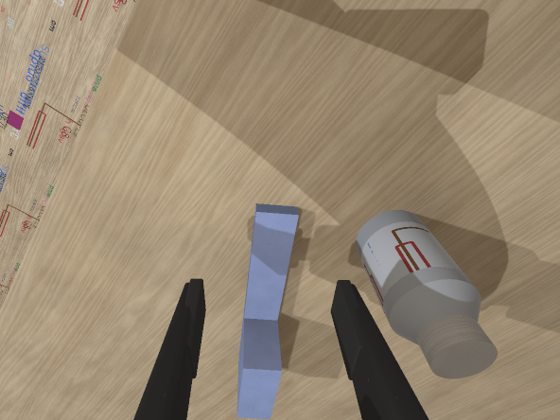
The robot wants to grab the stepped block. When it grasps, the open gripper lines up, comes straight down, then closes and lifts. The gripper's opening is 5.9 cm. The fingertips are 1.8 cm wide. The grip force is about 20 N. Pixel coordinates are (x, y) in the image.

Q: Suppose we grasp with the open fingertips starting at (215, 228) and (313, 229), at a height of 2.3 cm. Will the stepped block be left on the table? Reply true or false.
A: true
